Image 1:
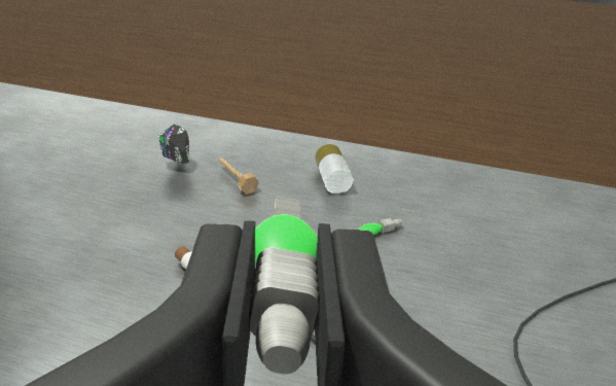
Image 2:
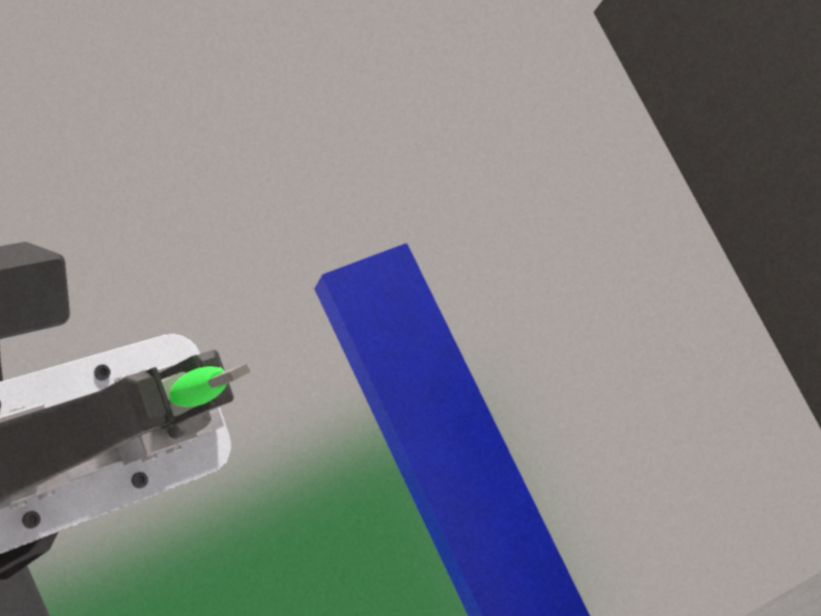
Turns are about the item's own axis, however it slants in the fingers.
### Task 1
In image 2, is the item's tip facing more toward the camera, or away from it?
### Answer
Toward
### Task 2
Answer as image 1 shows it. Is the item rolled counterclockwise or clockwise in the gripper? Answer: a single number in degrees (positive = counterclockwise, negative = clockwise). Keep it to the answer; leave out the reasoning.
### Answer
-8
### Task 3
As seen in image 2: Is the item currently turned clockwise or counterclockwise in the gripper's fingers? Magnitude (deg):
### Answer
8 deg counterclockwise
